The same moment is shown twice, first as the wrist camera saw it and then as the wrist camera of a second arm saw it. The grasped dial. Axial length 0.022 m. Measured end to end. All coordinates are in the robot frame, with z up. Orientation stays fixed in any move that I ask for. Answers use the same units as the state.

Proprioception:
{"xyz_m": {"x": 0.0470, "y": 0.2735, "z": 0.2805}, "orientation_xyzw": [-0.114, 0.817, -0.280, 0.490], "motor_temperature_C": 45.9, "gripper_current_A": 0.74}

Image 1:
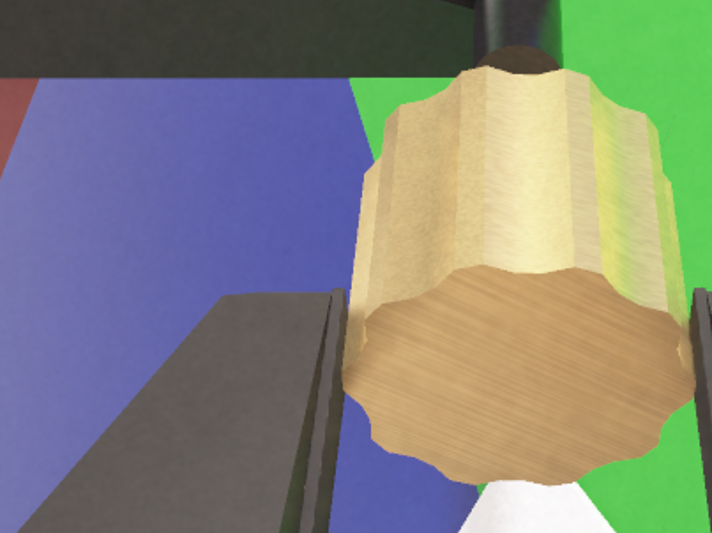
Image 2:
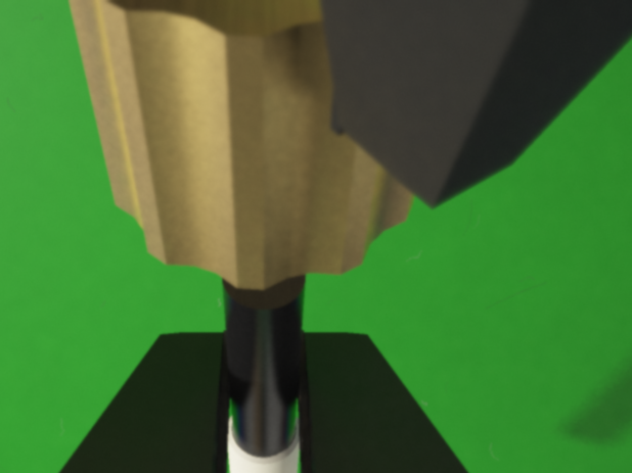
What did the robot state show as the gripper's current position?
{"x": 0.0470, "y": 0.2735, "z": 0.2805}
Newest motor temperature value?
45.9 C
